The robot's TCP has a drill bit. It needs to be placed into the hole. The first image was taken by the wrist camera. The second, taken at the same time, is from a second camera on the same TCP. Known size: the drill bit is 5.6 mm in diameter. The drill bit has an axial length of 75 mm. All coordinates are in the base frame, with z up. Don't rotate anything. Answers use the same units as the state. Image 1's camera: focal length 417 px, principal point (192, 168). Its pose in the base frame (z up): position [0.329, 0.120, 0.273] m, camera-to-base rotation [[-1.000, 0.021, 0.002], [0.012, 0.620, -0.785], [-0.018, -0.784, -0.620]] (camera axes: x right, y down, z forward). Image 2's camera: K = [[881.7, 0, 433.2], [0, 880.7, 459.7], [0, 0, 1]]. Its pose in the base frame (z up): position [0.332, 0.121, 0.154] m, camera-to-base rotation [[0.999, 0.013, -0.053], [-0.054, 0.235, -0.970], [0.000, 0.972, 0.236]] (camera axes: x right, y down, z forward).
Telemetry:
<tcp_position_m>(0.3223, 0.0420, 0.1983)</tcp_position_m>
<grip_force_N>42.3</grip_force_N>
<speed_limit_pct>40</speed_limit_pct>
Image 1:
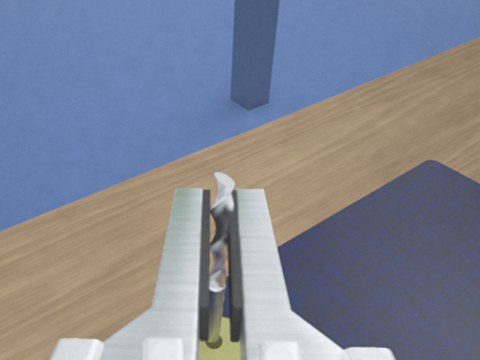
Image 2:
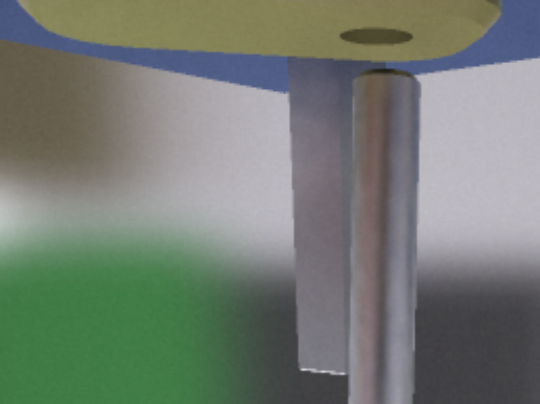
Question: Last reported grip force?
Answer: 42.3 N
